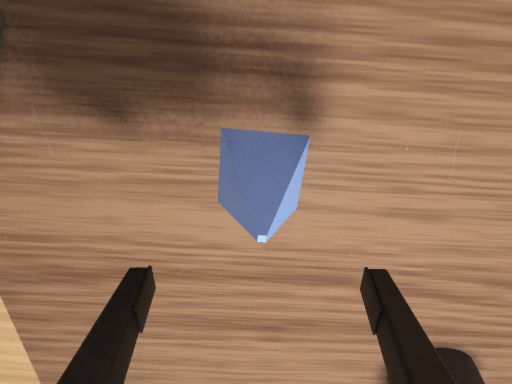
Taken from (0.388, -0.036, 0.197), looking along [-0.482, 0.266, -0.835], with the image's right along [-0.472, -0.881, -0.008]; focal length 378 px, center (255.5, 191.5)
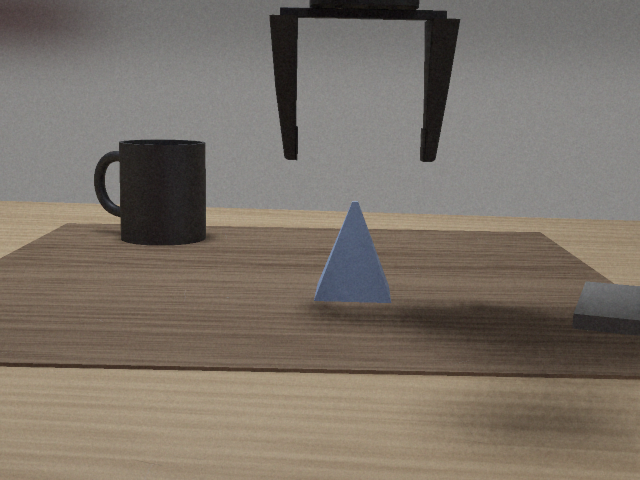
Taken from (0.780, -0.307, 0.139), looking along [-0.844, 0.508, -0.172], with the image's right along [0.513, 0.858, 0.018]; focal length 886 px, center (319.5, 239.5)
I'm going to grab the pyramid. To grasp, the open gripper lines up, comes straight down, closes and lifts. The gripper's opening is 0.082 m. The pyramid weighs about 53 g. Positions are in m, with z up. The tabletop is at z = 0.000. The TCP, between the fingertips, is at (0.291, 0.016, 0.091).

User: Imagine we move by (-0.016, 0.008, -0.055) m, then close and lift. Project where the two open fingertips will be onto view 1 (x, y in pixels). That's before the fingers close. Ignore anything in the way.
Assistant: (183, 224) and (334, 225)

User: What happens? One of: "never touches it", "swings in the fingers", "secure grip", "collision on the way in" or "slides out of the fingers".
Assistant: secure grip

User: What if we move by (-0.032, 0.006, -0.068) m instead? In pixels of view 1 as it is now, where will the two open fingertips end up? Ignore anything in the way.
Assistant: (205, 227) and (344, 228)

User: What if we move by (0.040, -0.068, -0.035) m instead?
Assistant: (259, 79) and (479, 80)

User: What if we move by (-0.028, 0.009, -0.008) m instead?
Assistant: (179, 308) and (360, 309)

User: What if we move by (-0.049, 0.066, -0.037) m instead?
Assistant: (128, 320) and (268, 321)
